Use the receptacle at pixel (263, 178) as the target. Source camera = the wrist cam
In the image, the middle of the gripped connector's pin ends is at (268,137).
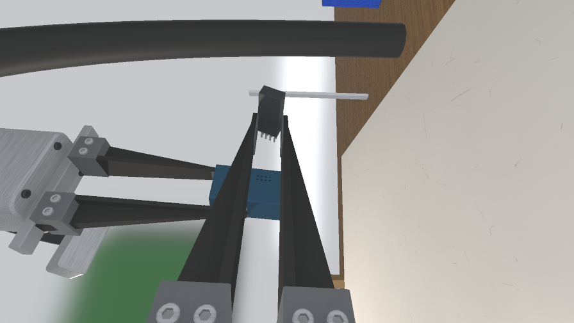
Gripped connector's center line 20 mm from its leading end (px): (270,112)
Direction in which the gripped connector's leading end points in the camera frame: [-0.10, 0.56, 0.82]
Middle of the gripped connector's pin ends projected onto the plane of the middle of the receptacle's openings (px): (264,165)
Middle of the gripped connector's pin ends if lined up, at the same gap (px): (267,151)

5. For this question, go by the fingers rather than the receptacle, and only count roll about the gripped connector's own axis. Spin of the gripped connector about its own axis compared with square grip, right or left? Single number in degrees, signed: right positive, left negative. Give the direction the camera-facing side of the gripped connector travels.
-20

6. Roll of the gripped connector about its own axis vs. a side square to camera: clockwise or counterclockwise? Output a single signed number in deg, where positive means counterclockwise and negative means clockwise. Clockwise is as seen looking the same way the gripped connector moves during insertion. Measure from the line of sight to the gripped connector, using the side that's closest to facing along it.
-20

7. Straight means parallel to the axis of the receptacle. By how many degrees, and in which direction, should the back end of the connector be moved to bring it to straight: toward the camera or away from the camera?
2°, away from the camera

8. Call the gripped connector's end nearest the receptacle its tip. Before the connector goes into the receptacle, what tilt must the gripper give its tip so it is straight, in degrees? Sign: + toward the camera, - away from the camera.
+2°

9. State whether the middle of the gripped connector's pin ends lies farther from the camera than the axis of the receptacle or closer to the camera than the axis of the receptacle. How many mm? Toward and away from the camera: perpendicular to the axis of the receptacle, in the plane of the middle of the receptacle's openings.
9.7 mm farther

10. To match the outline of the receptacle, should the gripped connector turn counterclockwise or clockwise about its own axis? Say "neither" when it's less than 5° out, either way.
Counterclockwise

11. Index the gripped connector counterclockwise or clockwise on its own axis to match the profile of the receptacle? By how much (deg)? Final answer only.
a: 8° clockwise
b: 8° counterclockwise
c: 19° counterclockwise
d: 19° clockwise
c
